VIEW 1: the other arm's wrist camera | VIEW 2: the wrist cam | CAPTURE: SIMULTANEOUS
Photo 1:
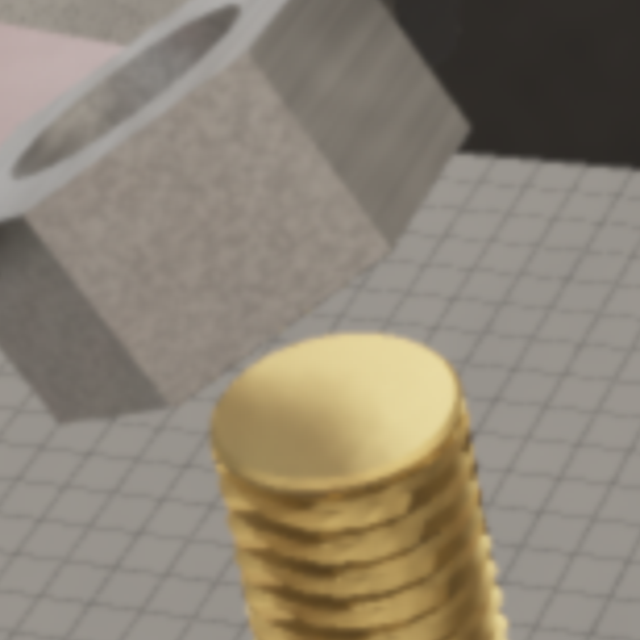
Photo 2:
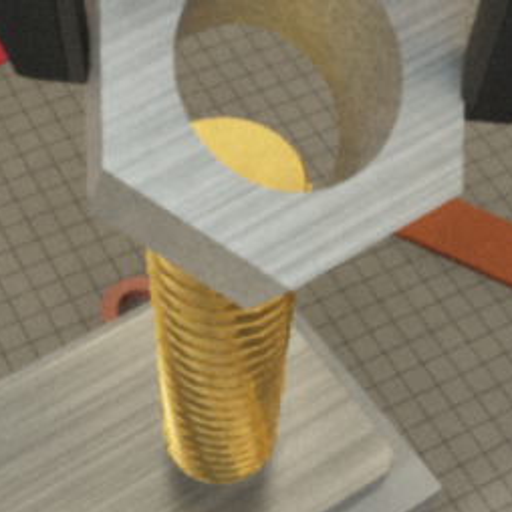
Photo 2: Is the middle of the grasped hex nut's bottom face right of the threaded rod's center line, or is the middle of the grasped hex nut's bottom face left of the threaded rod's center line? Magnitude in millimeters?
right, 2.2 mm
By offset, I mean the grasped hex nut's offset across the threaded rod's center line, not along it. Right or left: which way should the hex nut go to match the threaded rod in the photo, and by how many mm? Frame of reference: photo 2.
Left, 2.2 mm
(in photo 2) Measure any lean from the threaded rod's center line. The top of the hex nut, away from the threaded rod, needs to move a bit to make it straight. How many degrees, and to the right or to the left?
12.6° to the left
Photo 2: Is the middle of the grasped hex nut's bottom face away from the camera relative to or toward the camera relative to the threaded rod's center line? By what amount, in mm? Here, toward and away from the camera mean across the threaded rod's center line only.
toward, 3.7 mm
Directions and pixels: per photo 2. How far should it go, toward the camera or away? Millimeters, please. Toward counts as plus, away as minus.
-3.7 mm
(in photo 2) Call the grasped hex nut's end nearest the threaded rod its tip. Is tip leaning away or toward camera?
away
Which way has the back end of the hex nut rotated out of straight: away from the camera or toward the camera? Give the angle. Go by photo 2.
Toward the camera, 27.8°
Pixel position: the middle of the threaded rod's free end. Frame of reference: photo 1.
(335, 404)
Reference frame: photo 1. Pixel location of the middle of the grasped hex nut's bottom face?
(265, 278)
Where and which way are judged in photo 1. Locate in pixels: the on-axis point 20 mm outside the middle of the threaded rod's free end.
(298, 216)
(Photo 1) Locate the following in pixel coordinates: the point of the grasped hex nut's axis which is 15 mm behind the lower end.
(163, 141)
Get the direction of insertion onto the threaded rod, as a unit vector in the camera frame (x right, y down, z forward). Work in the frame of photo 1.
[0.10, 0.79, 0.60]
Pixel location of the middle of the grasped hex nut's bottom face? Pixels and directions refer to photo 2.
(244, 127)
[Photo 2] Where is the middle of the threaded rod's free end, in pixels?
(226, 178)
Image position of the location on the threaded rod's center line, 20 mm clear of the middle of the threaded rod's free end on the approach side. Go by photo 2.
(229, 58)
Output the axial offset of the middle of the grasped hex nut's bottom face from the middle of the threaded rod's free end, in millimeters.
13.1 mm
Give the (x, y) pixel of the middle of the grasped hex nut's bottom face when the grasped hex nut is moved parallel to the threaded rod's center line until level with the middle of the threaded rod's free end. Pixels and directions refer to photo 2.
(241, 200)
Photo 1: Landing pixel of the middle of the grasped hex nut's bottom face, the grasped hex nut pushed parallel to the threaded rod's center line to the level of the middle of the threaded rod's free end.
(290, 399)
